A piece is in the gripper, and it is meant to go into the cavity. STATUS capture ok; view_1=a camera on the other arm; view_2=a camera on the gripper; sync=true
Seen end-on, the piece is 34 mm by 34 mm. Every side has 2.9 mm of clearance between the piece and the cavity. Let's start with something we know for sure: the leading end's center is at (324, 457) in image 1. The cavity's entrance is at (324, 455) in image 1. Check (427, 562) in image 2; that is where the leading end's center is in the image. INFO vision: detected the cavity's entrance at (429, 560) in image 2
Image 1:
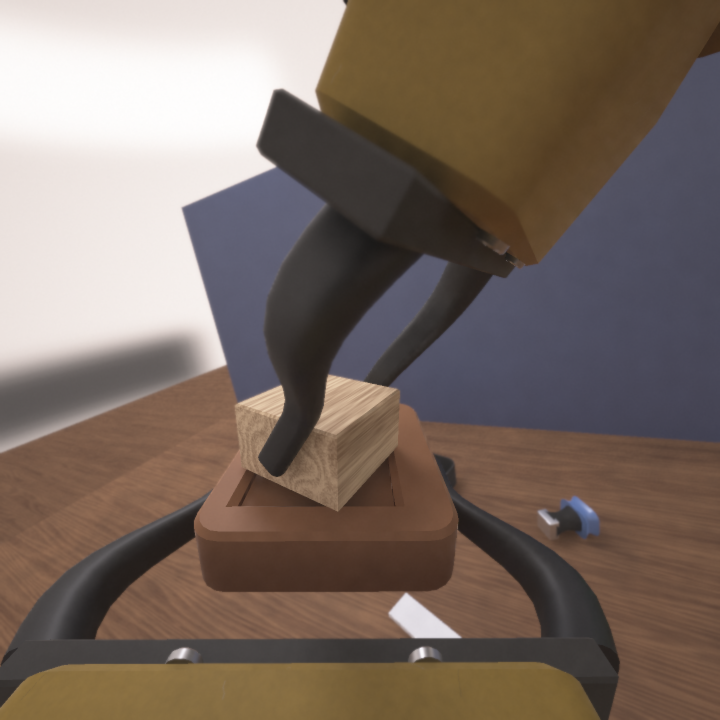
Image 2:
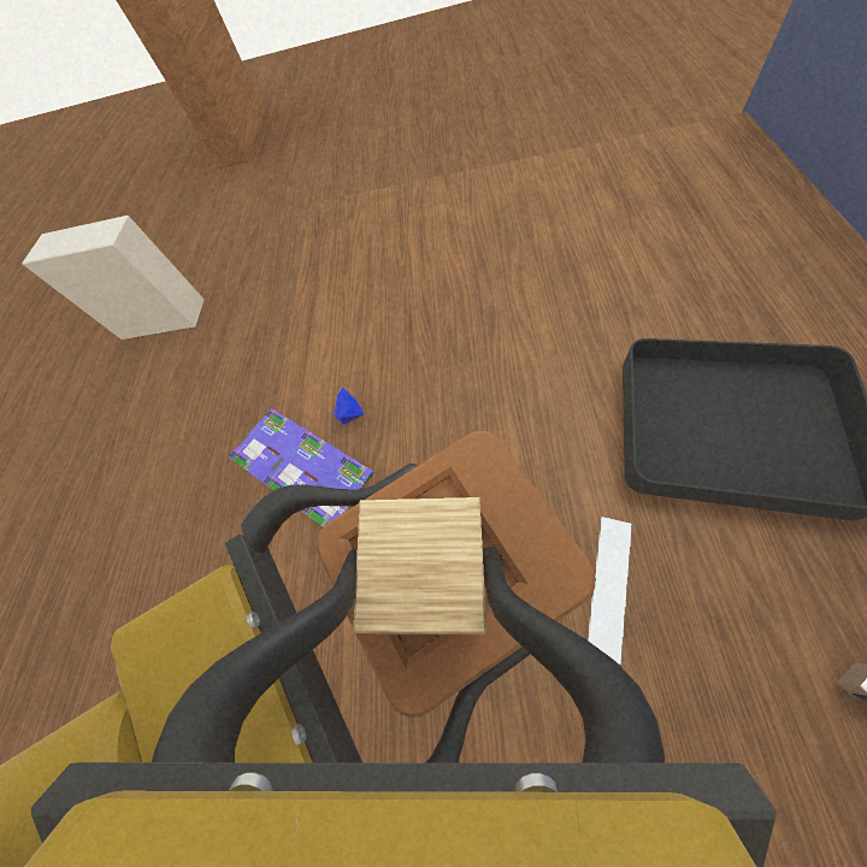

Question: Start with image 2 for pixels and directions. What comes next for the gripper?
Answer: Roll the piece 31° anticlockwise, as seen from its rear end. Then slide it straight in.
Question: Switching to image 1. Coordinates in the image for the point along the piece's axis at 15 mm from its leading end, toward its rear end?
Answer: (322, 412)
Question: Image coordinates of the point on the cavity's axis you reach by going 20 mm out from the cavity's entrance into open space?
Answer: (322, 396)
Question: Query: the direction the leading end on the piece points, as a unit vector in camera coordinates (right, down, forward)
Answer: [0.00, 0.96, 0.28]
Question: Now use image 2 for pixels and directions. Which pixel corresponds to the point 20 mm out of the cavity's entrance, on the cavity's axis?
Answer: (422, 560)
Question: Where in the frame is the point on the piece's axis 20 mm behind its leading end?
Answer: (418, 562)
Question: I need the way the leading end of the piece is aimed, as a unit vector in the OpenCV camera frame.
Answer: [0.09, 0.32, 0.94]
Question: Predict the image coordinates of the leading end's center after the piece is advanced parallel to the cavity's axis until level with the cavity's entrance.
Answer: (427, 562)
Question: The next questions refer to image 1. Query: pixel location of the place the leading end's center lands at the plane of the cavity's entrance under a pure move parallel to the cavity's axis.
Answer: (324, 457)
